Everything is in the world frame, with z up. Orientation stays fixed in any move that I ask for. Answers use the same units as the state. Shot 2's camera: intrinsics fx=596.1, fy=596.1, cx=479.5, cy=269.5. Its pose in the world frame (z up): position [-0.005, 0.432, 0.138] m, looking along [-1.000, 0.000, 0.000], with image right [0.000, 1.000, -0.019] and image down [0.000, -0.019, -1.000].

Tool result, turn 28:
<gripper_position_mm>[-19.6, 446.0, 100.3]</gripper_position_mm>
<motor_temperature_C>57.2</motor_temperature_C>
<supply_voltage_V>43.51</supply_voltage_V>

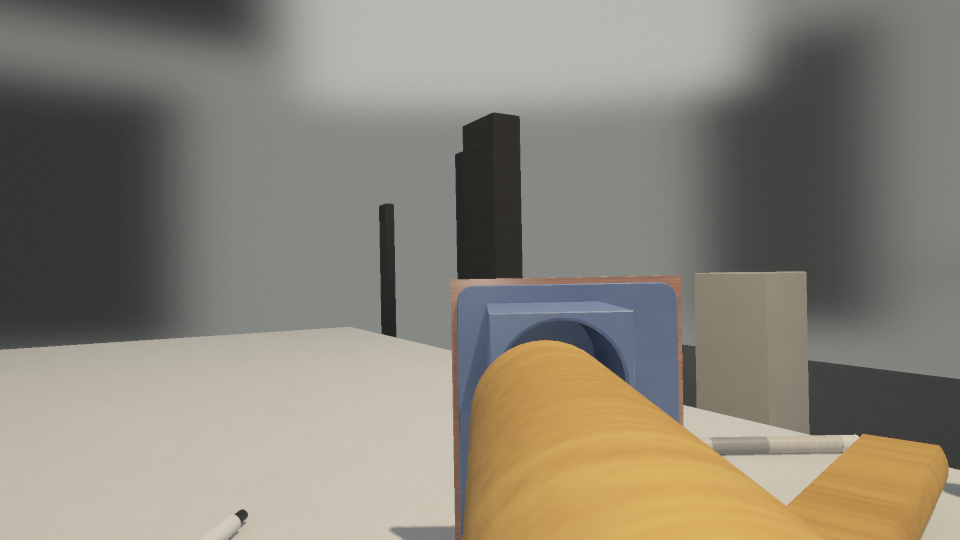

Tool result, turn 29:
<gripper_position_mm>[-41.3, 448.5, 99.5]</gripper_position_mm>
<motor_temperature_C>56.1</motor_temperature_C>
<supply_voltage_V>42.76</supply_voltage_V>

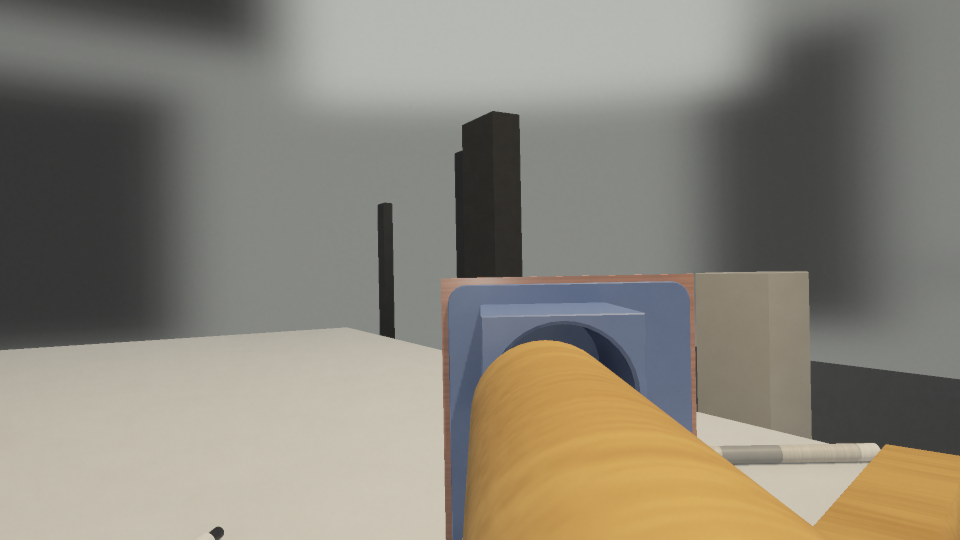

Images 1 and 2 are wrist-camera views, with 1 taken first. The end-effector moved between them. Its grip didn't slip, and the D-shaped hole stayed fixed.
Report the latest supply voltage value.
42.76 V

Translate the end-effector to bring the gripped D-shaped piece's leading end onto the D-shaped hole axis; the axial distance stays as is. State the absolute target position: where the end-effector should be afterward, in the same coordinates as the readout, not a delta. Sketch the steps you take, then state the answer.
Now at [-41.3, 448.5, 99.5]
Move by [0.0, 6.0, 3.3]
x: -41.3 + 0.0 = -41.3
y: 448.5 + 6.0 = 454.5
z: 99.5 + 3.3 = 102.8
=> [-41.3, 454.5, 102.8]

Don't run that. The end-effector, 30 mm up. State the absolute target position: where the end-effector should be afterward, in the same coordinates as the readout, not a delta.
[-41.3, 448.5, 129.5]
